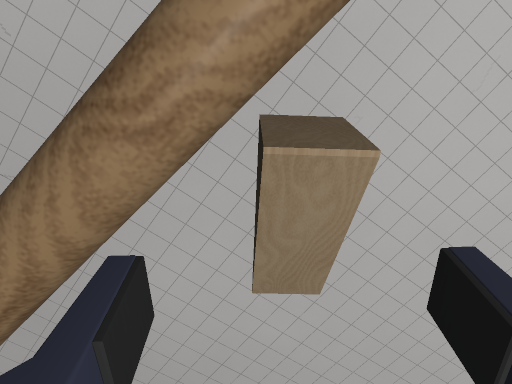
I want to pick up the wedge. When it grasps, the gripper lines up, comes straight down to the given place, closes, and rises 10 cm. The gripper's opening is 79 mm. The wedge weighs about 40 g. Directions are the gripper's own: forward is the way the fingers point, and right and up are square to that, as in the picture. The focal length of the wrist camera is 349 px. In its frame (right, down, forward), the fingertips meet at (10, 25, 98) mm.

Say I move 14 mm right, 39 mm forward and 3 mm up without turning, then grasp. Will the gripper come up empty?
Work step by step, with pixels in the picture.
Open fingertips: (213, 212) and (421, 207)
Their height above the table: 19 mm
Way in: clear.
The fingers overlap it by 16 mm from their tips.
Width at the pads: 32 mm
Once gripped, the pads press on it head-on.
Weight: about 40 g
Center of mass: (299, 201), 1 mm horizontally from the middle of where it's gripped
The pads can hold that.
Answer: No

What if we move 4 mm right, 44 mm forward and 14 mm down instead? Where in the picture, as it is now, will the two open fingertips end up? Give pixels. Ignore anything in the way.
(191, 242) and (383, 237)

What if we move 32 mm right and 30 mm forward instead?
(262, 228) and (481, 223)

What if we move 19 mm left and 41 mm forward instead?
(127, 218) and (332, 213)

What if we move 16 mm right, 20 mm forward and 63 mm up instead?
(199, 38) and (502, 32)

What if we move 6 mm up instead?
(146, 268) and (436, 260)
